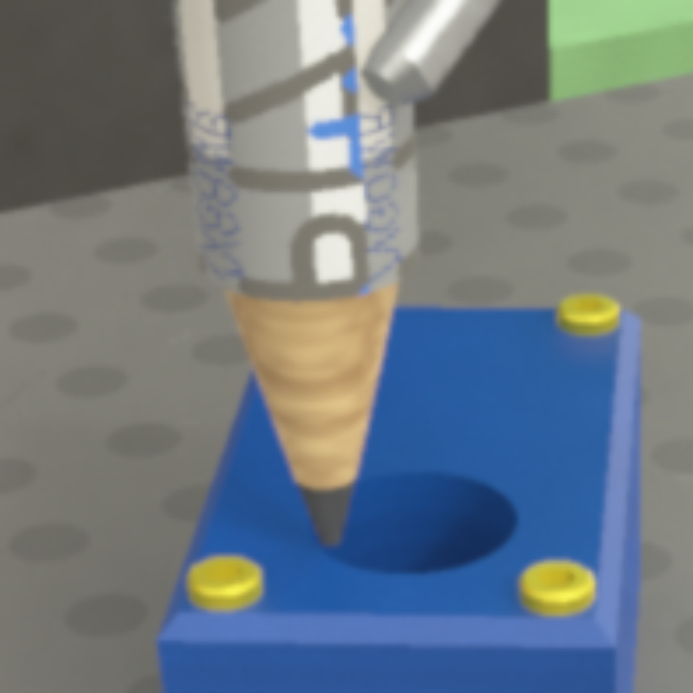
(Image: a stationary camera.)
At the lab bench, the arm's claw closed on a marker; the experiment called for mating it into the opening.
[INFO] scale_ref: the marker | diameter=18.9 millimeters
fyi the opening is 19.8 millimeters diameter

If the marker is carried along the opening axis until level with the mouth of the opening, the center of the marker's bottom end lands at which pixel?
[331, 551]
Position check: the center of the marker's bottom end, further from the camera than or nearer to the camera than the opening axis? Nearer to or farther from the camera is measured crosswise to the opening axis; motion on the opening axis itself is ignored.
Nearer
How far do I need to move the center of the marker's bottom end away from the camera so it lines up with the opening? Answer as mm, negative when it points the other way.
+5
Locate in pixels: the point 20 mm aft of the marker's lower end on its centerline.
[315, 340]
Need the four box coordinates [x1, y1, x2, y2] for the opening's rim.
[309, 472, 517, 574]
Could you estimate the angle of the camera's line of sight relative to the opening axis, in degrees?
61.0
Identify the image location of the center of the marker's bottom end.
[330, 540]
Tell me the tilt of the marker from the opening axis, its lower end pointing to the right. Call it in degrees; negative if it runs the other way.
-0.5
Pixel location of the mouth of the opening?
[413, 521]
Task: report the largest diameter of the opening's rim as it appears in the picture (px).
209
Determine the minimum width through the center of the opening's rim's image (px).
102
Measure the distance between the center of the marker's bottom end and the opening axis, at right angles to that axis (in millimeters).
9
